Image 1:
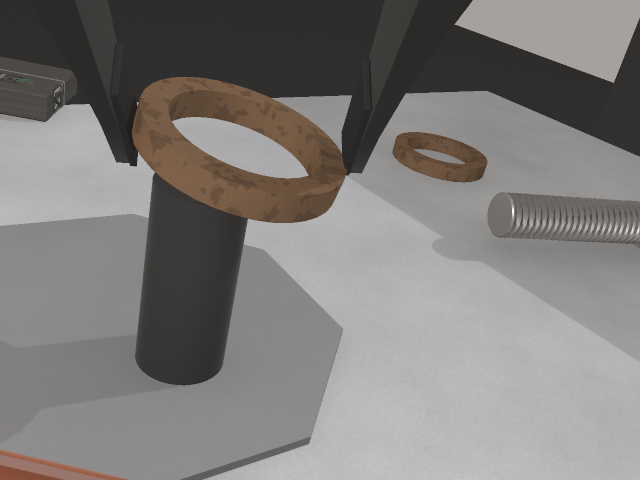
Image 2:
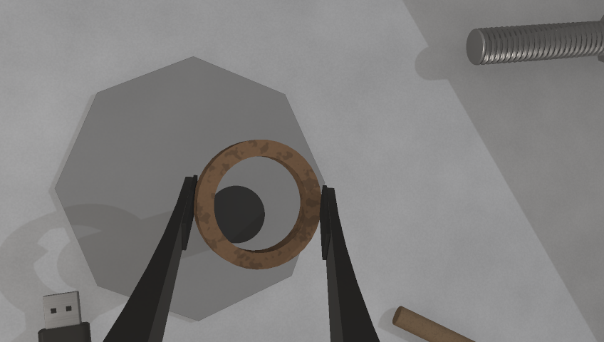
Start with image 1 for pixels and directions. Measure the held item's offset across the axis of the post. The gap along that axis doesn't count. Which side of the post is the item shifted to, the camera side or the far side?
The far side, 4 mm.
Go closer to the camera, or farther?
Closer.
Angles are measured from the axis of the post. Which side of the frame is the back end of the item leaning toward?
Right
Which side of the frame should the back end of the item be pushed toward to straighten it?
Left
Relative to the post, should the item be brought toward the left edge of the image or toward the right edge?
It should be brought toward the left edge.
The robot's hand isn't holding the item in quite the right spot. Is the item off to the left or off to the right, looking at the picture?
It's off to the right.
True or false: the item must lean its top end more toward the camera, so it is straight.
False
